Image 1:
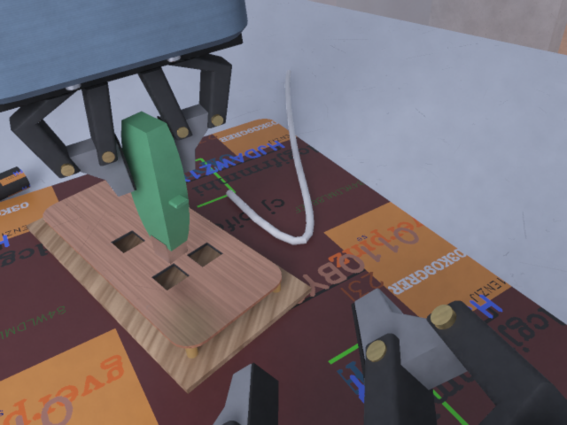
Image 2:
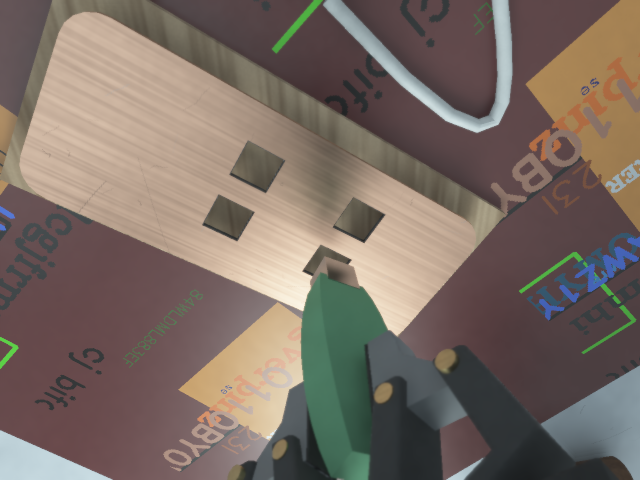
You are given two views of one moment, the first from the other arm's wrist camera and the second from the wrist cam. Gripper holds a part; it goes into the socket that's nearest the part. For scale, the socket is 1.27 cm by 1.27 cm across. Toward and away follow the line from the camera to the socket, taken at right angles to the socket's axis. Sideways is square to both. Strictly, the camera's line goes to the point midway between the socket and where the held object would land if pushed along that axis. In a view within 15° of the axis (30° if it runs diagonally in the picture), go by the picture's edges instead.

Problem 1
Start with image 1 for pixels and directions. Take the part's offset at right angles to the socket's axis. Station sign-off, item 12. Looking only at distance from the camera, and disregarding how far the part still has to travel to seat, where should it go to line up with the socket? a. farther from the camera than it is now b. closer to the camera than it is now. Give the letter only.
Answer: b

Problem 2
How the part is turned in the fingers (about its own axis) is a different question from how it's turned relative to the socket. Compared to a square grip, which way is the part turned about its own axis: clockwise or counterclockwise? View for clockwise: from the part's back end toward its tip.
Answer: Counterclockwise

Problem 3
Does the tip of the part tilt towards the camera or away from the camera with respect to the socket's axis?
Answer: Away

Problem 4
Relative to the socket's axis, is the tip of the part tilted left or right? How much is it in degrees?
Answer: Left, 2°

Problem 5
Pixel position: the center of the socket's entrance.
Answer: (170, 276)

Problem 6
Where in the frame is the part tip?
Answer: (171, 252)

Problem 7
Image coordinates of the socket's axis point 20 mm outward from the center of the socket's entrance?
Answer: (162, 245)

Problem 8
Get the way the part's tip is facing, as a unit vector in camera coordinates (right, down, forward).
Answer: [0.00, 0.77, 0.64]

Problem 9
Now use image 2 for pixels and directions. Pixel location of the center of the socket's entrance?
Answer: (326, 265)

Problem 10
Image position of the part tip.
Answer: (331, 273)

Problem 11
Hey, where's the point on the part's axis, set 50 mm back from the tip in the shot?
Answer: (356, 391)

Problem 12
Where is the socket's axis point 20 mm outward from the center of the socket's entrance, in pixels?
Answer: (330, 299)

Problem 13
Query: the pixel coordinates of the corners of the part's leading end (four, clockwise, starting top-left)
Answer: (324, 256), (352, 266), (338, 289), (310, 280)

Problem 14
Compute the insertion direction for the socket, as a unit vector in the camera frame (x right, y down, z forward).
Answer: [-0.05, -0.51, 0.86]

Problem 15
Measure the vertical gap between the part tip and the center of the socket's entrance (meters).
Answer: 0.011 m

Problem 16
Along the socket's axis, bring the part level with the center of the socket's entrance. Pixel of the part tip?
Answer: (329, 254)

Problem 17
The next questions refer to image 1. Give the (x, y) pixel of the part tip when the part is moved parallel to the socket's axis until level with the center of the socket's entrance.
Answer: (175, 270)

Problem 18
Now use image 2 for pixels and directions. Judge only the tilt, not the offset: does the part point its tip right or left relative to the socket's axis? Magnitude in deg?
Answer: Left, 3°
